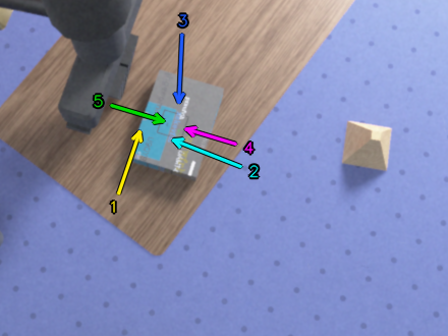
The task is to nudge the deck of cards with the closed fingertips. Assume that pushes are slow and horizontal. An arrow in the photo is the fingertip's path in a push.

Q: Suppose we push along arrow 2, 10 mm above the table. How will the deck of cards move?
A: It slides, and turns clockwise by about 20° (seen from above).
